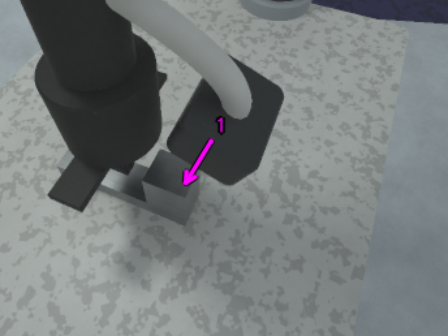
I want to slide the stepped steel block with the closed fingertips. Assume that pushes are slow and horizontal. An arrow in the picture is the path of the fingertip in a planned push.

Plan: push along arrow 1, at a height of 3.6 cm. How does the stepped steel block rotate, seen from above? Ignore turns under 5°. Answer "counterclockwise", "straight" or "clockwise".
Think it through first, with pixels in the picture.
The push goes from (211, 140) to (185, 183).
In the picture, it goes mostly down.
The center of mass is at (143, 182). Projected to the push's height, it's at (141, 171).
The push's line passes right of the center of mass.
Pushing down, right of the center of mass, turns it clockwise.
Answer: clockwise
